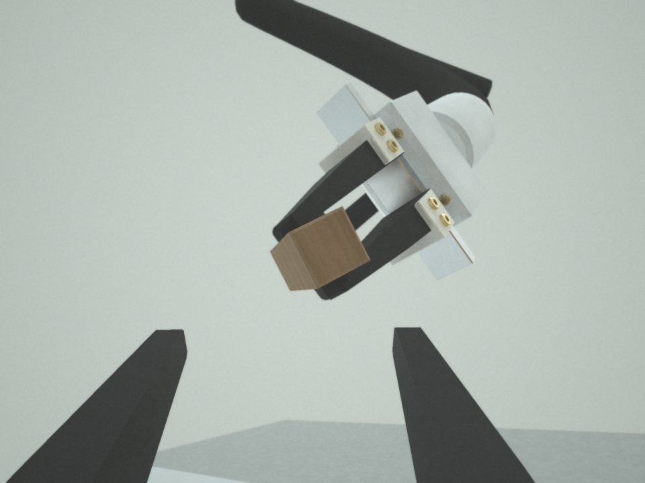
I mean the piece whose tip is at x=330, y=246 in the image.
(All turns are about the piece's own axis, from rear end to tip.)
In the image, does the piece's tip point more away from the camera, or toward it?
toward
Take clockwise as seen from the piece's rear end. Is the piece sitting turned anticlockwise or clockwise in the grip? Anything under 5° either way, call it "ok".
anticlockwise
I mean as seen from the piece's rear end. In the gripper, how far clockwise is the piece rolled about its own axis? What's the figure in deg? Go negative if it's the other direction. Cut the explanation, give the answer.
-10
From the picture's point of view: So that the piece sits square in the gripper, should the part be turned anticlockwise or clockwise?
anticlockwise
